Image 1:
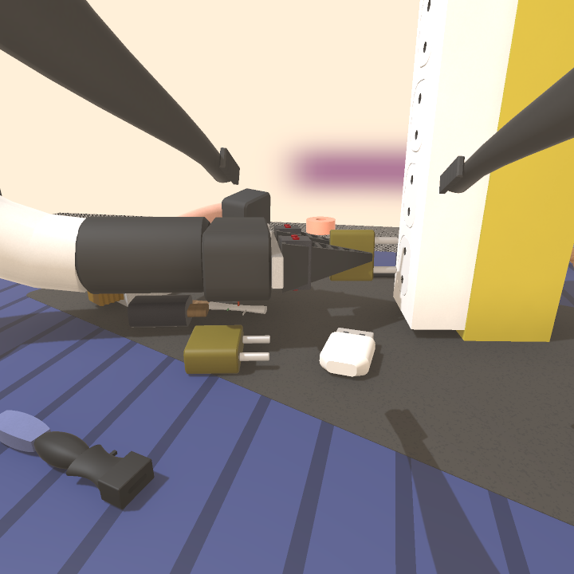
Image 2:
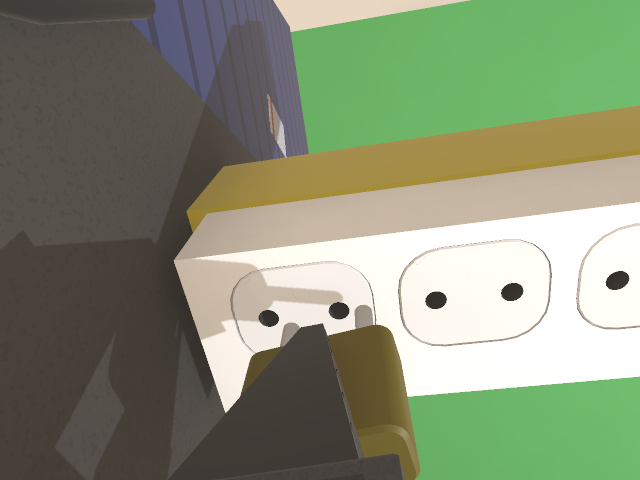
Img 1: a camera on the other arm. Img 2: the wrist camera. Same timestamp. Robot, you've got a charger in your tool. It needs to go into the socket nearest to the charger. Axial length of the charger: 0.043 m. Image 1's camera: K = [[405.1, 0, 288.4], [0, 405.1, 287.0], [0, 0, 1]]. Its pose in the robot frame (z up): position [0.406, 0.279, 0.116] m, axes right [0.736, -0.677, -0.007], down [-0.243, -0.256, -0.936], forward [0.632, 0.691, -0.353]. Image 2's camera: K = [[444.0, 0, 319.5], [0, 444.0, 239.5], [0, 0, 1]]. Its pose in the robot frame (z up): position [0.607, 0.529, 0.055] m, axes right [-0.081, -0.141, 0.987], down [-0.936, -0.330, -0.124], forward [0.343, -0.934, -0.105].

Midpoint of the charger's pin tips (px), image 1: (396, 255)
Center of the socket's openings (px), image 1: (403, 265)
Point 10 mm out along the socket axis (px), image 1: (387, 265)
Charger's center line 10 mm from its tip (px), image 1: (381, 255)
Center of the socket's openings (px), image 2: (303, 314)
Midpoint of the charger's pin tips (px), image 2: (327, 319)
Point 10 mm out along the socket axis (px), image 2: (300, 338)
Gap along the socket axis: 4.6 mm
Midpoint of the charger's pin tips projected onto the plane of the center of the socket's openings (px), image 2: (327, 309)
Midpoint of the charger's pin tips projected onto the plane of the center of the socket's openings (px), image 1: (404, 255)
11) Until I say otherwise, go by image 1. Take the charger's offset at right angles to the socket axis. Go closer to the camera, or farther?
Farther.
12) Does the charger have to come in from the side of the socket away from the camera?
No
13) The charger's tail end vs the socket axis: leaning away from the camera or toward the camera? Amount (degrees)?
0°
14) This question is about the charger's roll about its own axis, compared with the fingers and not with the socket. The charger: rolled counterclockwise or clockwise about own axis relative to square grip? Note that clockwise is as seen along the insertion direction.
Counterclockwise
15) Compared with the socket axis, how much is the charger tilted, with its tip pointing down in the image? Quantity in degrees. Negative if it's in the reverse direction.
0
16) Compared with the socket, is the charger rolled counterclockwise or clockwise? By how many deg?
Counterclockwise, 9°
